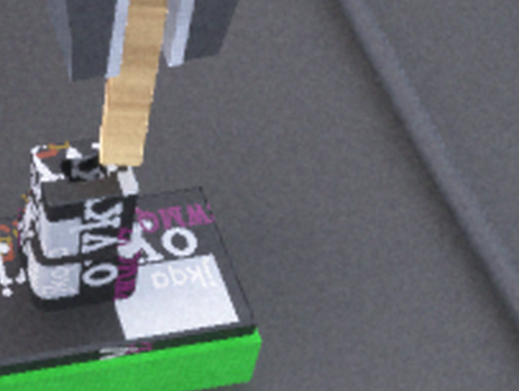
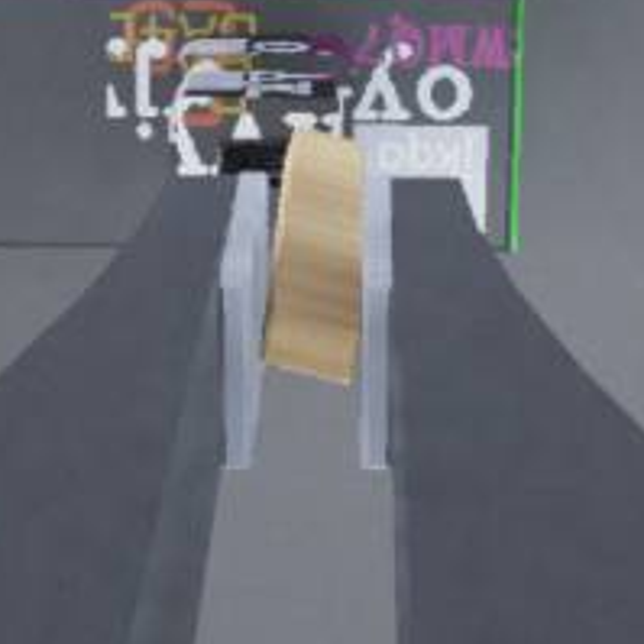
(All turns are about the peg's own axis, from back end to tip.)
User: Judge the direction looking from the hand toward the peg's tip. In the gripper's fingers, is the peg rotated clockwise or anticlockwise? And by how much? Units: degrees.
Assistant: Clockwise, 15°
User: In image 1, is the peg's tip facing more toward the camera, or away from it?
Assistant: Away
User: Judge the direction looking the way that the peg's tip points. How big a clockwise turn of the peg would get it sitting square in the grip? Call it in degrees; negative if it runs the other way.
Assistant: -15
